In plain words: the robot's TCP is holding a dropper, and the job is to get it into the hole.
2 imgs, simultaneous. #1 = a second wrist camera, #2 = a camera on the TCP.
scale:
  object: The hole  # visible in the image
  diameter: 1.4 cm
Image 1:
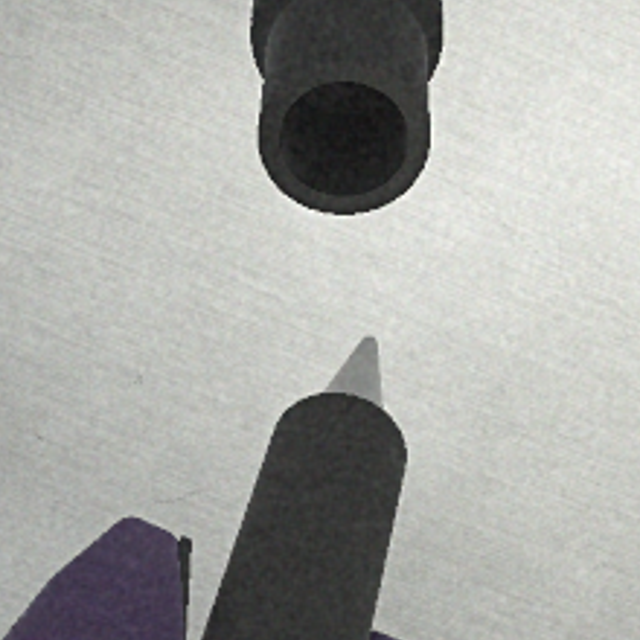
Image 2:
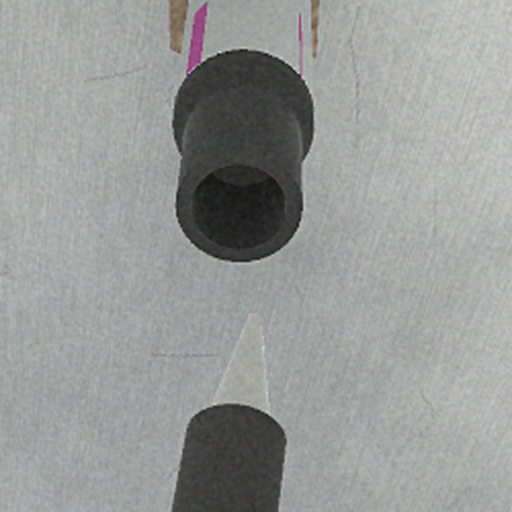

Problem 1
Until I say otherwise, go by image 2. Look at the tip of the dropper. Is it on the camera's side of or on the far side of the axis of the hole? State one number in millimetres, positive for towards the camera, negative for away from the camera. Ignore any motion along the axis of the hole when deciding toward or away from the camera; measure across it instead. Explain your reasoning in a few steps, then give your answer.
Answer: Image 2: tip at (254, 317), hole at (239, 207)
Image 1: tip at (369, 342), hole at (343, 140)
Let g be the gap along the axis, d the offset away from image 2's camera, and s the offset to the right in image 2
s ≈ 2.7 mm
In image 2 it looks 13.4 mm out along the axis: 0.5 g + 0.86 d - 0.01 s = 13.4
In image 1 it looks 18.9 mm out along the axis: 0.47 g - 0.22 d + 0.85 s = 18.9
Solving: g = 33.5 mm, d = -3.9 mm
Final answer: 3.9
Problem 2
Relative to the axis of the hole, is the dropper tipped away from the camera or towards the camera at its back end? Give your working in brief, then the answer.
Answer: If it were straight, the dropper would be seen about 35° from end-on
It's seen about 44° from end-on
Its back end leans 44 - 35 = 9° away from the camera, so its tip points towards the camera
Final answer: Away
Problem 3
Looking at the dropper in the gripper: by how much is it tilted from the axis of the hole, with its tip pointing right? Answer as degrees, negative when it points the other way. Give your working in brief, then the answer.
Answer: Tip at (254, 317)
30 mm back along its center line: (226, 505)
If it were straight, that would be at (249, 477)
The difference has a component of 22.3 px left
At about 9.14 px/mm, that's 22.3 / 9.14 = 2.4 mm
Its back end leans asin(2.4 / 30) = 5° that way, so its tip points right
Final answer: 5
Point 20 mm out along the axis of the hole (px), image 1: (341, 236)
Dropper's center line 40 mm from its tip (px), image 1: (300, 587)
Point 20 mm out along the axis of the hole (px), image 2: (235, 283)
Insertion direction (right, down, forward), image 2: [0.03, -0.67, 0.74]
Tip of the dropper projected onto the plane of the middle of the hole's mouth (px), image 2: (258, 185)
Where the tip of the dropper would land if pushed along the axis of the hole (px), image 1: (370, 170)
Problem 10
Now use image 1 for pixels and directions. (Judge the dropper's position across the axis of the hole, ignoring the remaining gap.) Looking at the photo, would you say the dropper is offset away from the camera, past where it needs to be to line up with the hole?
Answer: Yes
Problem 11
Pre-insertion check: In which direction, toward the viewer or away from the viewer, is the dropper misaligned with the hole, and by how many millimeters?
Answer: Away from the viewer, 3.6 mm
